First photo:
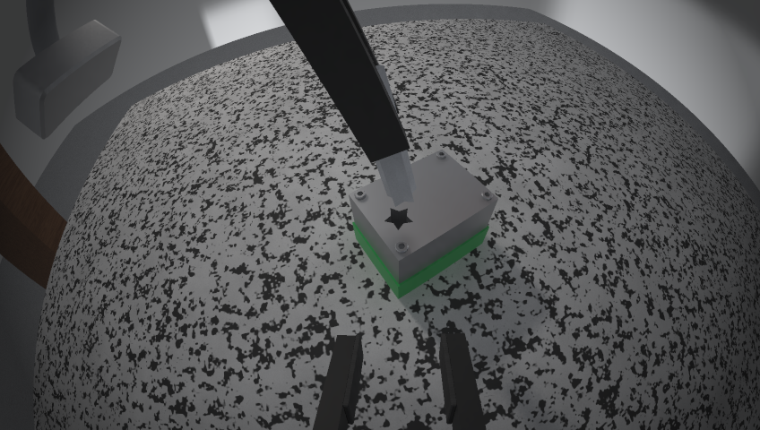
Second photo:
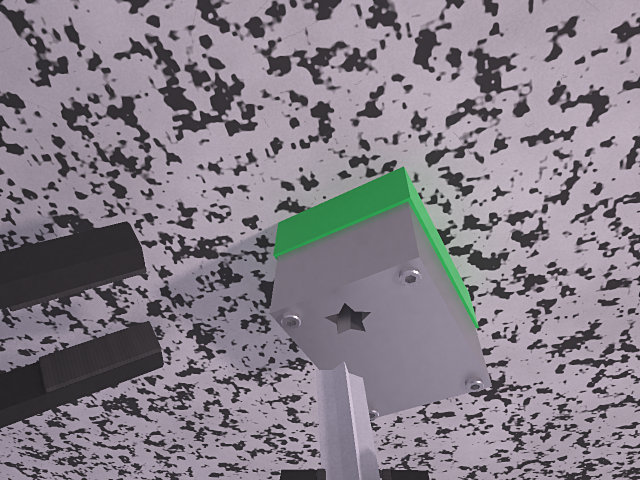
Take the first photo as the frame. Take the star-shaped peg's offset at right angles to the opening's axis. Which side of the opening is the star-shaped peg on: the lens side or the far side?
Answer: the lens side
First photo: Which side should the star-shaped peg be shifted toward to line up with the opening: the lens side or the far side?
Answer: the far side
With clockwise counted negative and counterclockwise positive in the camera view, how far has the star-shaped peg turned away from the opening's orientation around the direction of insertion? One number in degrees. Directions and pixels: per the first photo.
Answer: -25.2°
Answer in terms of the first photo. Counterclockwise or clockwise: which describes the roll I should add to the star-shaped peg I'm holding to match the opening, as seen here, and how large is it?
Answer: Counterclockwise, 25.2°.
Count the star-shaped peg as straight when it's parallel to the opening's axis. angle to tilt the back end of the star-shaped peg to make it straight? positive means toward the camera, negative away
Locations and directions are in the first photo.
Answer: +2.9°
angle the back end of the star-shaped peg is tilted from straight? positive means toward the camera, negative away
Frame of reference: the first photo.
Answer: -2.9°
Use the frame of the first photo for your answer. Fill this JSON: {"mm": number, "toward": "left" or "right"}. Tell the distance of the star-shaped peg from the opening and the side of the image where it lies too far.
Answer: {"mm": 2.3, "toward": "right"}
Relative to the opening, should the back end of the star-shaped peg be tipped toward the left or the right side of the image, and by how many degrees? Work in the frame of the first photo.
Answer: Toward the right side, 11.9 degrees
